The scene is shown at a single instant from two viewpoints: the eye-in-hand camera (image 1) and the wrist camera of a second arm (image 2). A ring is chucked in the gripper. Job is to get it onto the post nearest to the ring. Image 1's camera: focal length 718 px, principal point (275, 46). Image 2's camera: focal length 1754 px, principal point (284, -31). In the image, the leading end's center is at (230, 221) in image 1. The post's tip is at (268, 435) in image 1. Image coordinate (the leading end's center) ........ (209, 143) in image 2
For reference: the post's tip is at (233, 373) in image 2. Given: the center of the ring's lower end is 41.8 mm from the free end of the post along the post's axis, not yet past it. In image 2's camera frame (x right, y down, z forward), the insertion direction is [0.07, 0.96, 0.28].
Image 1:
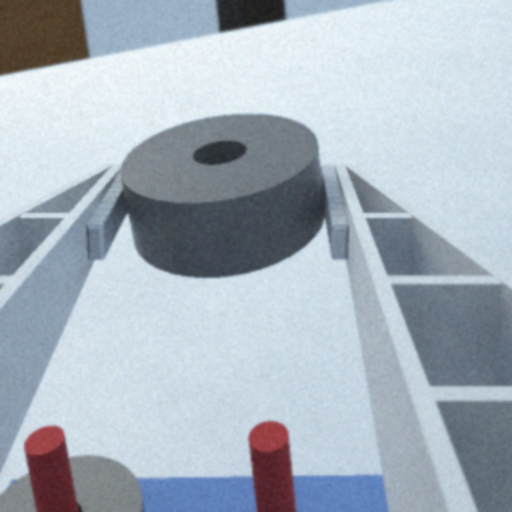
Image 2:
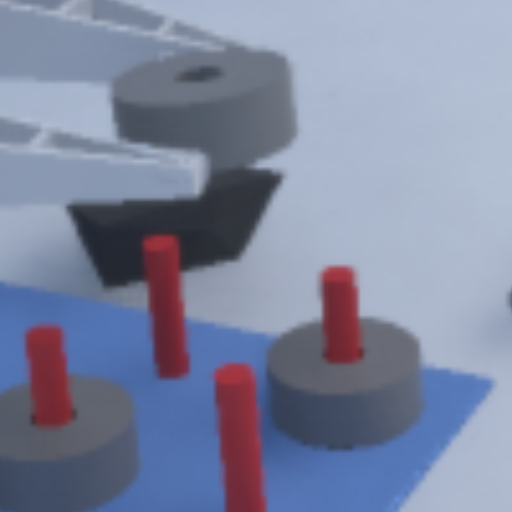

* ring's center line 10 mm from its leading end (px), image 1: (221, 164)
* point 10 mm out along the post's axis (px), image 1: (263, 385)
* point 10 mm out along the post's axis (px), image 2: (229, 321)
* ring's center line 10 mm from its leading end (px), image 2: (201, 86)
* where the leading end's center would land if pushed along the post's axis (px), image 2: (229, 365)
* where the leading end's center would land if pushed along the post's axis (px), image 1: (255, 445)
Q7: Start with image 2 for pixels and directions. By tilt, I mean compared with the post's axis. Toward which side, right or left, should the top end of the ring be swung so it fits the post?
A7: right
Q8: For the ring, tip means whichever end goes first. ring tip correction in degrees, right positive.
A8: -3.2
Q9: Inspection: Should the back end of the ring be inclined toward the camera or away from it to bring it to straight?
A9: The back end should be inclined 3.3° toward the camera.
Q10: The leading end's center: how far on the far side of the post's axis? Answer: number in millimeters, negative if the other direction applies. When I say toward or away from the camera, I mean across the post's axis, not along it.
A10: 3
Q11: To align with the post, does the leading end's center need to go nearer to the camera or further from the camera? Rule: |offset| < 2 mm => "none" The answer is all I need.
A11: nearer
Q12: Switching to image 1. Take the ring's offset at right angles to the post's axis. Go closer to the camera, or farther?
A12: Farther.
